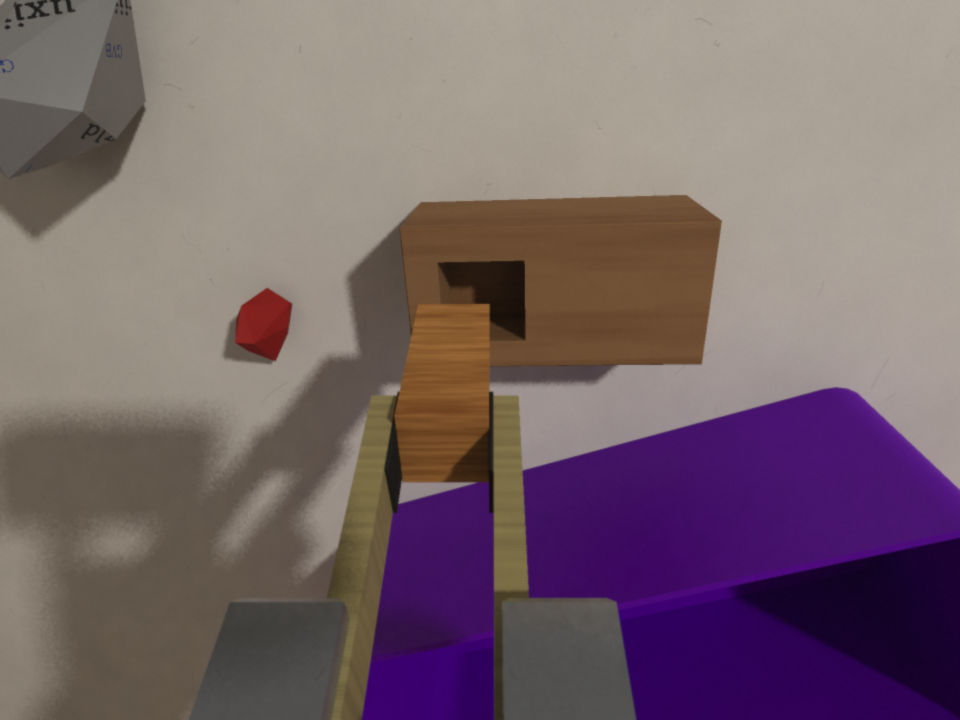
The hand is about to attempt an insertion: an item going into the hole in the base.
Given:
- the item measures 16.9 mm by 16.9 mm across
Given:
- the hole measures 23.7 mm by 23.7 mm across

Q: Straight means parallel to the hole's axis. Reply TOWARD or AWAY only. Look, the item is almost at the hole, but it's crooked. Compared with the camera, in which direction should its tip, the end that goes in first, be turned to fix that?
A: AWAY
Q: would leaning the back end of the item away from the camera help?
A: no
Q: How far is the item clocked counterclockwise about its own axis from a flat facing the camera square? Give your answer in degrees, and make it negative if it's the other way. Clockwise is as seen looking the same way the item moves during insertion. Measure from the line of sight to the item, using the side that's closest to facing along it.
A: 7
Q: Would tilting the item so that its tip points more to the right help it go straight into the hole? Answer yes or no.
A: yes
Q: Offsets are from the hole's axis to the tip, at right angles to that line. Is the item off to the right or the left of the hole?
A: It's off to the left.
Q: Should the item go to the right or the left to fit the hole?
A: It should go to the right.
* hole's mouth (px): [482, 302]
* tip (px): [455, 333]
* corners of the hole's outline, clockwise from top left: [437, 262], [524, 260], [525, 340], [443, 341]
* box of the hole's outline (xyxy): [437, 260, 525, 341]
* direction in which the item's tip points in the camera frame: [0.00, -0.57, 0.82]
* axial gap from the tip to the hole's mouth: 22 mm
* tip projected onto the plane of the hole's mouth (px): [463, 301]
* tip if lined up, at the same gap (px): [477, 334]
